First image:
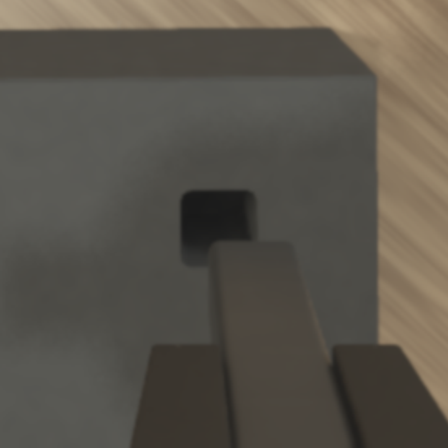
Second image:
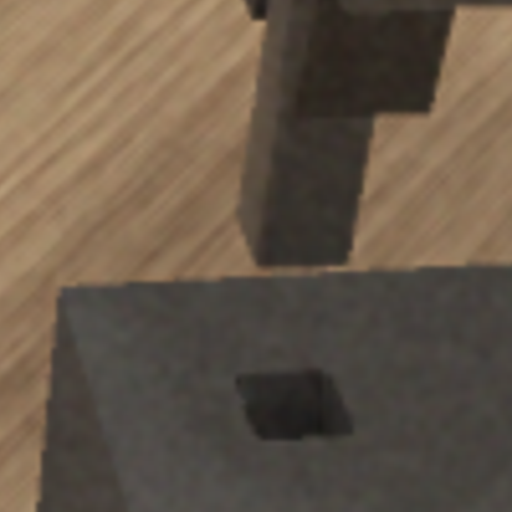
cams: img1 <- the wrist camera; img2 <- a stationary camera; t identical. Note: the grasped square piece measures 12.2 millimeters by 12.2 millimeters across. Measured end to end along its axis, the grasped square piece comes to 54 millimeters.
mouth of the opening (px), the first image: (218, 229)
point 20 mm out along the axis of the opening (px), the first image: (228, 284)
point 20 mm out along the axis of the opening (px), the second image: (312, 284)
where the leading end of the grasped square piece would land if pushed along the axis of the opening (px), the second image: (269, 390)
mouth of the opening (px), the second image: (294, 404)
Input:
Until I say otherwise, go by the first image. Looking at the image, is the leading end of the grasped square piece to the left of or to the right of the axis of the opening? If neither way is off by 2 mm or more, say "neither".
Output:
right
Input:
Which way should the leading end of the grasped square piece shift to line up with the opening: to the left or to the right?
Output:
left
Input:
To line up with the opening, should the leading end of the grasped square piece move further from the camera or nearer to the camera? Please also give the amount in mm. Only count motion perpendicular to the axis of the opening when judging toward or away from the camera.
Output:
further, 2 mm
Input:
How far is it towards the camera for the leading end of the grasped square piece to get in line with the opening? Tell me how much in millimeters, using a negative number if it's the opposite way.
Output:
-2
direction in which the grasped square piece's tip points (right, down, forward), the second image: [0.02, 0.81, 0.59]
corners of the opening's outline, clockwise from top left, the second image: (233, 374), (330, 369), (356, 435), (257, 440)
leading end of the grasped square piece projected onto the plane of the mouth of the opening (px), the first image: (236, 214)
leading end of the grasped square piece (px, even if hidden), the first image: (251, 281)
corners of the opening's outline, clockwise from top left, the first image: (180, 190), (256, 190), (257, 267), (180, 267)
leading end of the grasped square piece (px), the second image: (291, 241)
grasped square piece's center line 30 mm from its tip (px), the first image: (276, 409)
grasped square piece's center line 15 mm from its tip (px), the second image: (307, 147)
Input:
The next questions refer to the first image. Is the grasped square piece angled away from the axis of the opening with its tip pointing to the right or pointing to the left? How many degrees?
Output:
right, 1°
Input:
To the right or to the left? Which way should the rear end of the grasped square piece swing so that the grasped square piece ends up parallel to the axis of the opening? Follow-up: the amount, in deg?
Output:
right, 1°
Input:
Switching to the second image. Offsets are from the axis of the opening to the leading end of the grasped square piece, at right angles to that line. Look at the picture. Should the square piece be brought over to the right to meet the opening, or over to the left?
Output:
right
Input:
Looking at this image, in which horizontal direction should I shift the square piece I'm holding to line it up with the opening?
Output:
To the right.
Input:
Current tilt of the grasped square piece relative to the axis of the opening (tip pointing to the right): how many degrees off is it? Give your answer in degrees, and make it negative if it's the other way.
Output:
-1
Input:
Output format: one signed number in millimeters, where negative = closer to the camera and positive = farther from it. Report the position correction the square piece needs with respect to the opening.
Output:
-2
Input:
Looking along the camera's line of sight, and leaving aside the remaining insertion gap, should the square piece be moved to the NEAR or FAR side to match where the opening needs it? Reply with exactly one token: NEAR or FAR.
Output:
NEAR
